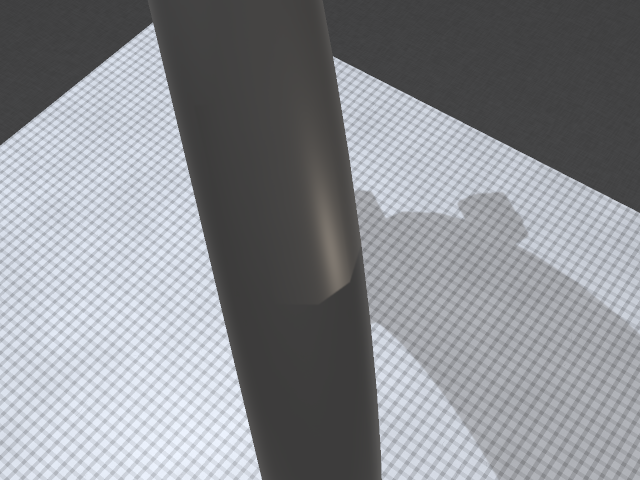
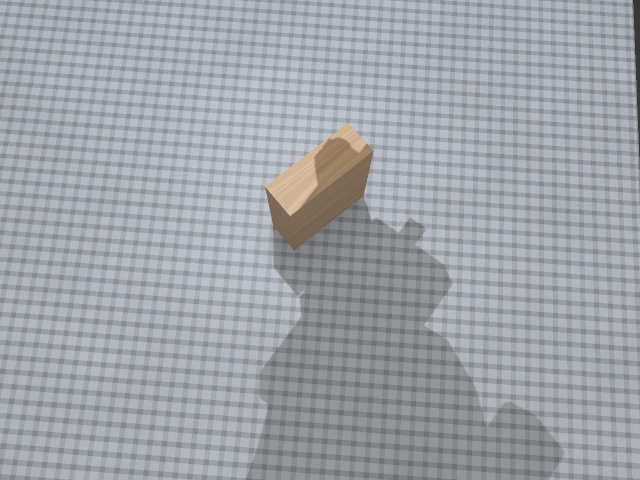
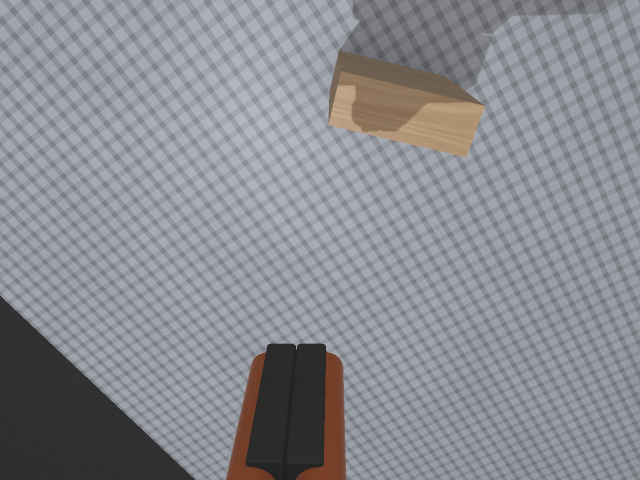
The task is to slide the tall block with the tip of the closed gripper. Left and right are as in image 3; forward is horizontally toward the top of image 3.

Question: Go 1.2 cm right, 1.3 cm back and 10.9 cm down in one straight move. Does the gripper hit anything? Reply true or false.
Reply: false
